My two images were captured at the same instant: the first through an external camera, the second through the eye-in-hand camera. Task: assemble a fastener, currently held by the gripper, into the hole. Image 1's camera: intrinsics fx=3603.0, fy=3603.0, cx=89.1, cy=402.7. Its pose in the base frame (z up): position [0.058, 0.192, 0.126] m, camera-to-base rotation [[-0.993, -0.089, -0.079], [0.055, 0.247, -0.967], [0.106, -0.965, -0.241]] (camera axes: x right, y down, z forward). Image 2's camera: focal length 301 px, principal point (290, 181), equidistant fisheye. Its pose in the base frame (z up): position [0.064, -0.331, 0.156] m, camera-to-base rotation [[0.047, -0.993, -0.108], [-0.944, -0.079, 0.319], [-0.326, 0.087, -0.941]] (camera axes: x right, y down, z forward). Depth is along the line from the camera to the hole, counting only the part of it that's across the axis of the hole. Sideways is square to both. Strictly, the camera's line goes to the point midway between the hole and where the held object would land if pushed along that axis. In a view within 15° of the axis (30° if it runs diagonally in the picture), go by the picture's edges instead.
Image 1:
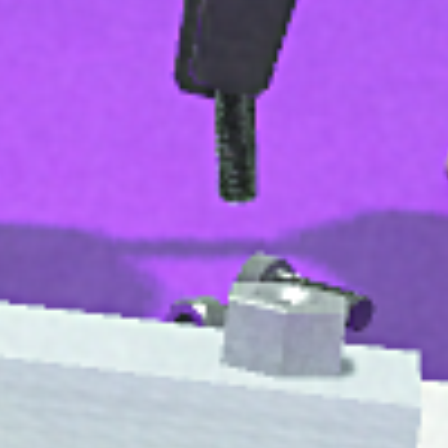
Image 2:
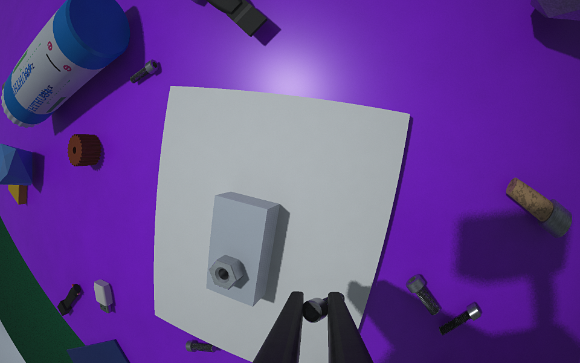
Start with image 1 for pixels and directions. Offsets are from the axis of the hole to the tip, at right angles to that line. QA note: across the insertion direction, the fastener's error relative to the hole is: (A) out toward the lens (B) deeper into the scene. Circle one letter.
B
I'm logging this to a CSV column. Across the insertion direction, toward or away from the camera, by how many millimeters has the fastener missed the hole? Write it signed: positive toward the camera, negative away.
-61
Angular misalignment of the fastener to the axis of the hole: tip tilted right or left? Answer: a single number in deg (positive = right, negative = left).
8
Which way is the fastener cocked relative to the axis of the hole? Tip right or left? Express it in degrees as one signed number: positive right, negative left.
8
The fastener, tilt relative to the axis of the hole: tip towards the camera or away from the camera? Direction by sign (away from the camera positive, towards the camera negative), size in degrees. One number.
19
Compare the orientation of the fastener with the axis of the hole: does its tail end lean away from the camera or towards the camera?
towards
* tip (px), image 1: (238, 194)
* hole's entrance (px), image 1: (288, 295)
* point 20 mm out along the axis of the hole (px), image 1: (307, 141)
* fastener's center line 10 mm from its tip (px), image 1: (235, 133)
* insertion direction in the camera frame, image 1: [-0.11, 0.96, 0.24]
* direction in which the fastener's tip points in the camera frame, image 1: [0.06, 0.85, 0.53]
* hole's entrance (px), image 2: (222, 275)
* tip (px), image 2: (339, 298)
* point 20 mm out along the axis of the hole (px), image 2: (200, 289)
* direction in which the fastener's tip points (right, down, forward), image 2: [0.58, 0.11, 0.81]
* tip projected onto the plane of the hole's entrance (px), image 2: (339, 297)
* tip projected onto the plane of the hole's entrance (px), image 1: (237, 202)
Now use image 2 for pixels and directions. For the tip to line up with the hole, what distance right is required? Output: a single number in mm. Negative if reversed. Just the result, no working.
-50
